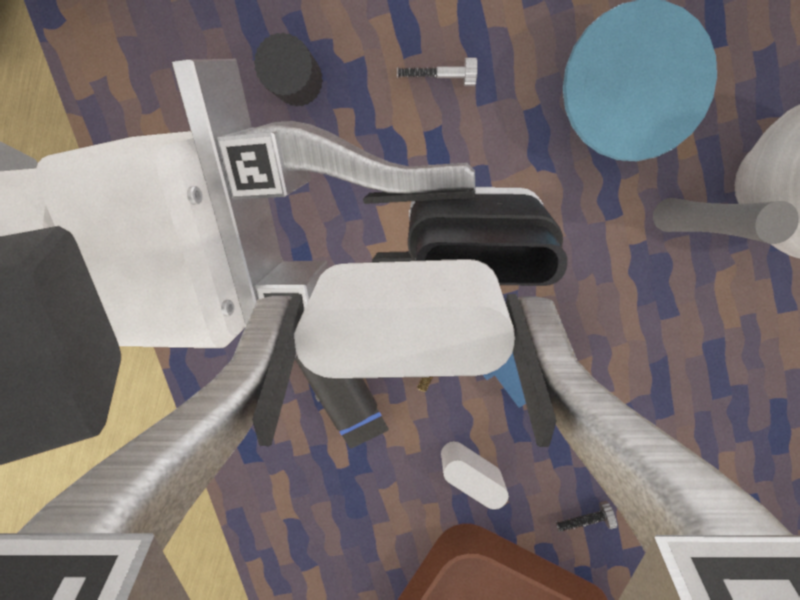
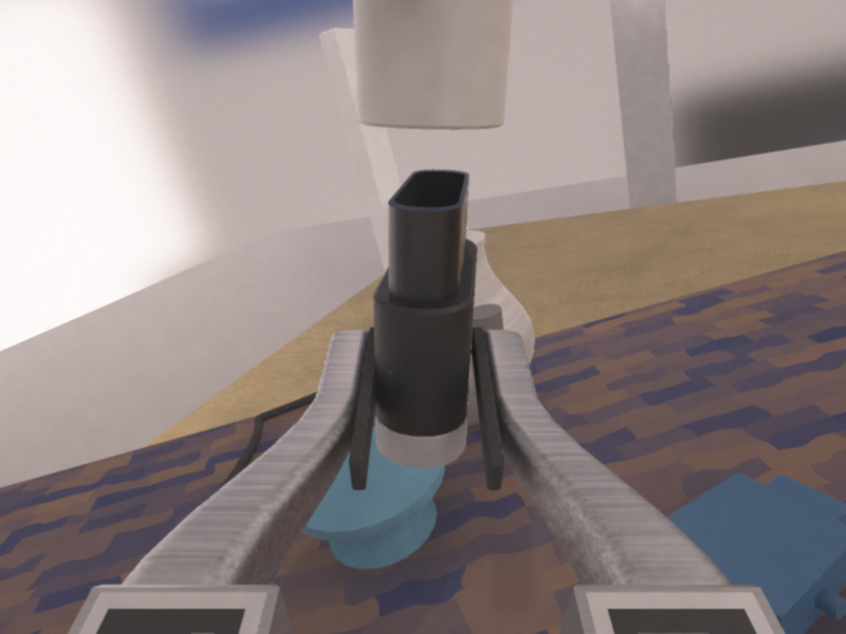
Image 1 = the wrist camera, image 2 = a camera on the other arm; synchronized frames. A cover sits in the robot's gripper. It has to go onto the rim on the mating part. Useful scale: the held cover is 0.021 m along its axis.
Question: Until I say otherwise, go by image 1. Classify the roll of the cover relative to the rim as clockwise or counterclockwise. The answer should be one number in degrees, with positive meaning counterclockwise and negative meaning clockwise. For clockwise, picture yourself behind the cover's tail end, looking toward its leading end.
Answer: 3
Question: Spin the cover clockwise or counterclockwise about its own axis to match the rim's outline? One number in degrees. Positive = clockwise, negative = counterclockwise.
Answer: 3
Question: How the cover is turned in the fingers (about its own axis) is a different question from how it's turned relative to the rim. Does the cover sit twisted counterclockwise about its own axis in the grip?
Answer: Yes
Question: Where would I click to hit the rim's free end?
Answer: [491, 264]
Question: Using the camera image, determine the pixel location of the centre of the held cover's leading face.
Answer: [406, 292]
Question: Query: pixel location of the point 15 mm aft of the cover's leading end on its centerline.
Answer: [404, 327]
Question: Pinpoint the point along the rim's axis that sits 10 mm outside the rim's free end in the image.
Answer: [496, 282]
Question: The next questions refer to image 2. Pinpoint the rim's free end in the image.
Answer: [434, 186]
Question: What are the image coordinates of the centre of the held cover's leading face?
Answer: [436, 116]
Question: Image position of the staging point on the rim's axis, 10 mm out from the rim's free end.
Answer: [435, 120]
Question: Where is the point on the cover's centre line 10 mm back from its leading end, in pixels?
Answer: [438, 20]
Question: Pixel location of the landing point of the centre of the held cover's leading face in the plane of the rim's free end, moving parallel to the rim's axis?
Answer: [433, 214]
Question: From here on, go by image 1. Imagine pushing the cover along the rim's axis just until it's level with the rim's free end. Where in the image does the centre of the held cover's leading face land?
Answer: [408, 270]
